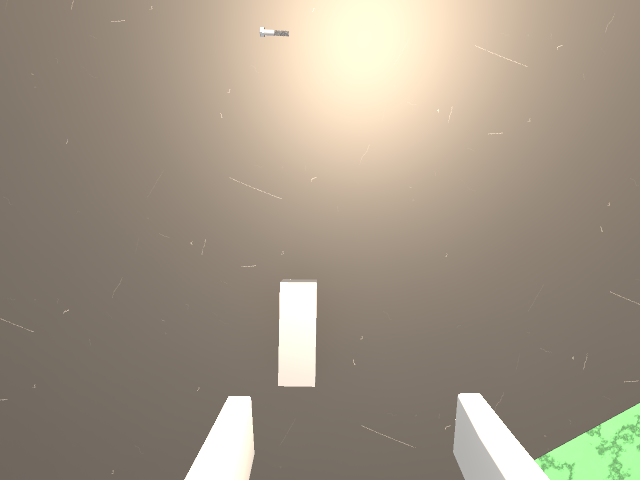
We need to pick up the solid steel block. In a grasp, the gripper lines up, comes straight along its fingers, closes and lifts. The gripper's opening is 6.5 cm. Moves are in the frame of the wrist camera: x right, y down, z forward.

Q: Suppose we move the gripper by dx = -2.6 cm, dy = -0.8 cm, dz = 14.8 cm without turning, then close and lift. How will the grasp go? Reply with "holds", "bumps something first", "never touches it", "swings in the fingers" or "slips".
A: holds

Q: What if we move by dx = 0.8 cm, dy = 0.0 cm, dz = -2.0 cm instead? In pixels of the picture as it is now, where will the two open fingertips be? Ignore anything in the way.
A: (271, 461) and (511, 458)

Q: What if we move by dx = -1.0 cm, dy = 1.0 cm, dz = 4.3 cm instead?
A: (246, 404) and (398, 402)

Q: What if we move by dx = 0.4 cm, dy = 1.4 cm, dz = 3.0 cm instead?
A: (274, 428) and (438, 426)

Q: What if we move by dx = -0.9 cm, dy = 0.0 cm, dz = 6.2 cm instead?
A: (255, 365) and (391, 364)

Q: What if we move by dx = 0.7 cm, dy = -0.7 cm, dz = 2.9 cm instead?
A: (283, 375) and (449, 373)

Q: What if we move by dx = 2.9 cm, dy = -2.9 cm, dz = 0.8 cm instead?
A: (341, 330) and (532, 328)
